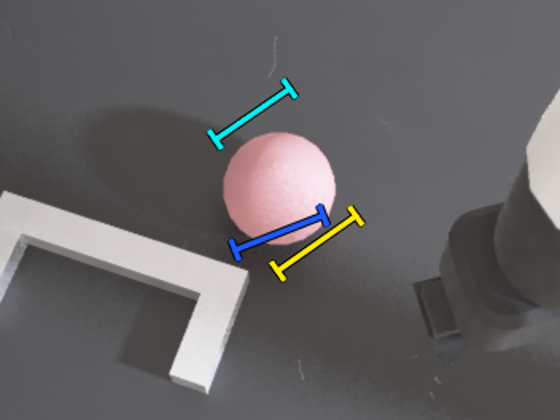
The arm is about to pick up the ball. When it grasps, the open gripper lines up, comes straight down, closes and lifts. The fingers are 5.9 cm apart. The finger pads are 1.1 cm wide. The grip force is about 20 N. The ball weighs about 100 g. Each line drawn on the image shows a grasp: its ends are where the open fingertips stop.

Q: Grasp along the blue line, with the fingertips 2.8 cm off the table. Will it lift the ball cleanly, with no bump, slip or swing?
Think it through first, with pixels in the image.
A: Open fingertips: (235, 250) and (323, 215)
Way in: a finger hits the ball at (321, 192).
Answer: No.
